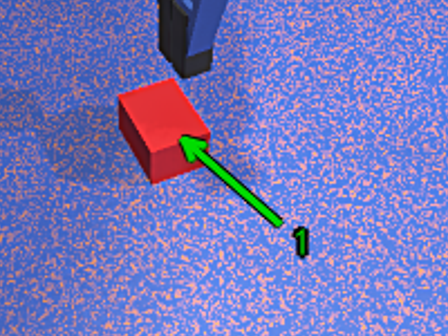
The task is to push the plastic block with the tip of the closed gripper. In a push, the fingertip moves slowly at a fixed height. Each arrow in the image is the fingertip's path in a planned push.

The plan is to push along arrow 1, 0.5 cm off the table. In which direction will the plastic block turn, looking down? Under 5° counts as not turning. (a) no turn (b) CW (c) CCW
c
